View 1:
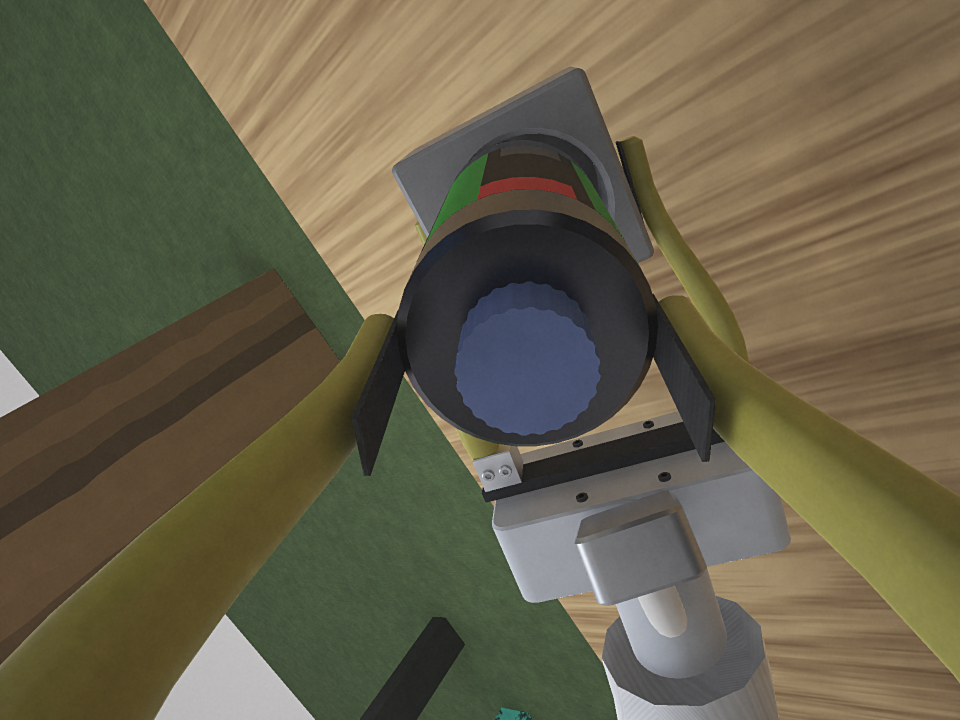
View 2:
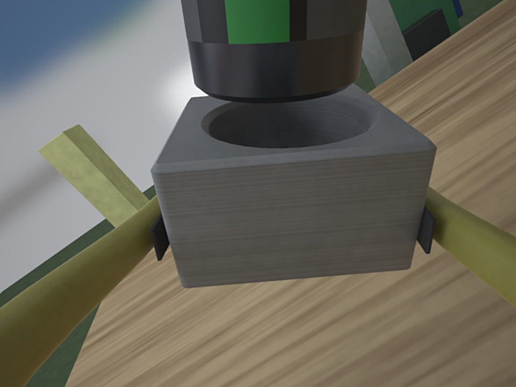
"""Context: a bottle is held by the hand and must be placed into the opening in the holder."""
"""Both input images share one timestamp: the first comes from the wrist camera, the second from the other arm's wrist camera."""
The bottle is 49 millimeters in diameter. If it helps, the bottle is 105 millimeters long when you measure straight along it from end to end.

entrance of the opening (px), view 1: [532, 214]
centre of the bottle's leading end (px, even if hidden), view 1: [520, 219]
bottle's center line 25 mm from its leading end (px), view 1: [521, 240]
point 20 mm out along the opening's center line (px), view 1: [532, 229]
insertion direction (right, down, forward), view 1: [0.07, -0.44, 0.89]
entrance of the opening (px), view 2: [287, 114]
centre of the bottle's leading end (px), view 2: [275, 81]
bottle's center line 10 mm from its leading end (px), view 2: [274, 46]
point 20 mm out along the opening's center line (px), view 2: [286, 44]
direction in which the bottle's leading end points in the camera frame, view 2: [0.06, 0.85, 0.52]
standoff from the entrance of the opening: 10 mm
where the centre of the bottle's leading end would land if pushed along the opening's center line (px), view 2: [276, 112]
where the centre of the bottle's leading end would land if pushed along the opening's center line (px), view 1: [520, 212]
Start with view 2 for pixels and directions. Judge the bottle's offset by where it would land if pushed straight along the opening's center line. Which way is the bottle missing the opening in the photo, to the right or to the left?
It's missing it to the left.
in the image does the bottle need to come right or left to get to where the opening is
right
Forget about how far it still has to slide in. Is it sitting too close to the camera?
No
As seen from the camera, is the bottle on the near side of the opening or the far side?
far
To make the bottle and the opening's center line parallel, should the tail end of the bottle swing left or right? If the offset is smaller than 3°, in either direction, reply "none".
none
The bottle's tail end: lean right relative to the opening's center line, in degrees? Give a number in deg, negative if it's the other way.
0.9
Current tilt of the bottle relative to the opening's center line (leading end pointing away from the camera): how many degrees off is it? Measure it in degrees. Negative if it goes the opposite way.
1.1
